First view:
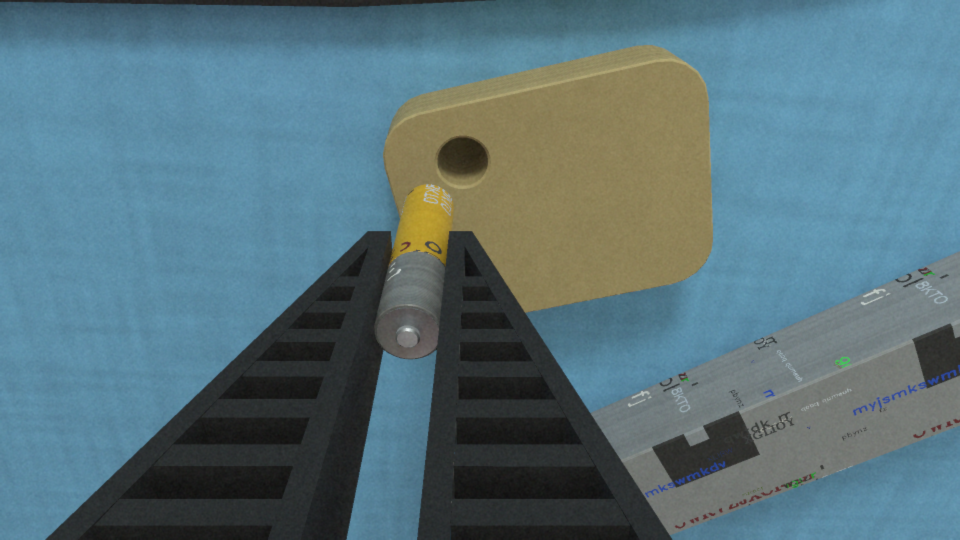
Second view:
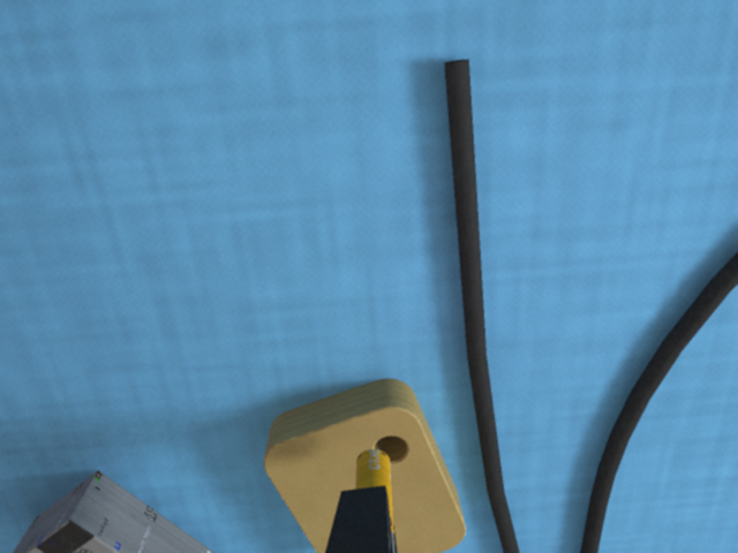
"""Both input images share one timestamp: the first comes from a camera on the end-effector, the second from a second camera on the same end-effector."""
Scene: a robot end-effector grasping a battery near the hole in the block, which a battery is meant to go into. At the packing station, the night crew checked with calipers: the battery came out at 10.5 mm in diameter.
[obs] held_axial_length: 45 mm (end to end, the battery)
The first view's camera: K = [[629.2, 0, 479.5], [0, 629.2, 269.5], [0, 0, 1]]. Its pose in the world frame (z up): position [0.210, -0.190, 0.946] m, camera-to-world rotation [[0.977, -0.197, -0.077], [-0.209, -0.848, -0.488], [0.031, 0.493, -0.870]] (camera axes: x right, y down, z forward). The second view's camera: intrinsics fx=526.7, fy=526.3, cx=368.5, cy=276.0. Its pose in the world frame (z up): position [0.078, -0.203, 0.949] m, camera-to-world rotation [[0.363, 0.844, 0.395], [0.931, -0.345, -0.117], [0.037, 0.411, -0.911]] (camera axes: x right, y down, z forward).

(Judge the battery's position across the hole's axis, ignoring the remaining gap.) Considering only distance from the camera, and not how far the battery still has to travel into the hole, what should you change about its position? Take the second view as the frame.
Move it farther from the camera
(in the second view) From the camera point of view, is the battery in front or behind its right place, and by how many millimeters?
In front, 7 mm
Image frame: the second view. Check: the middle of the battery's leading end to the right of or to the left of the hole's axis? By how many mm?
Left, 6 mm
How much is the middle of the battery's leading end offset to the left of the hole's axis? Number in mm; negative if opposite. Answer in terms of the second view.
6
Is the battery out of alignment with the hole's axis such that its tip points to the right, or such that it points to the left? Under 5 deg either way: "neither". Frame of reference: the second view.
neither
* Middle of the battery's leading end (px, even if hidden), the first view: (429, 206)
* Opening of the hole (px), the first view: (462, 162)
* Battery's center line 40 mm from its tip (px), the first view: (410, 318)
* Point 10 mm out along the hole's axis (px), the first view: (463, 179)
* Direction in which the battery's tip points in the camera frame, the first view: [0.00, -0.52, 0.85]
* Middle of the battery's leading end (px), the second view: (373, 461)
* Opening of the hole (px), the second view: (390, 450)
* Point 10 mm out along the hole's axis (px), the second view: (393, 472)
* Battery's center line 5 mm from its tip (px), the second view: (373, 473)
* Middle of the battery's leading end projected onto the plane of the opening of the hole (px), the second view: (371, 436)
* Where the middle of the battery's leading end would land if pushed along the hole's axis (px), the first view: (431, 185)
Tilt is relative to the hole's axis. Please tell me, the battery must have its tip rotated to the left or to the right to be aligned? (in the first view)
To the left.
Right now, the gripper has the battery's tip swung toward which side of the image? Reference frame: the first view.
Right
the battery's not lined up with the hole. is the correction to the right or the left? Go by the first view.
to the right
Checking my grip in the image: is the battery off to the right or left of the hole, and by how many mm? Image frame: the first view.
Left, 7 mm
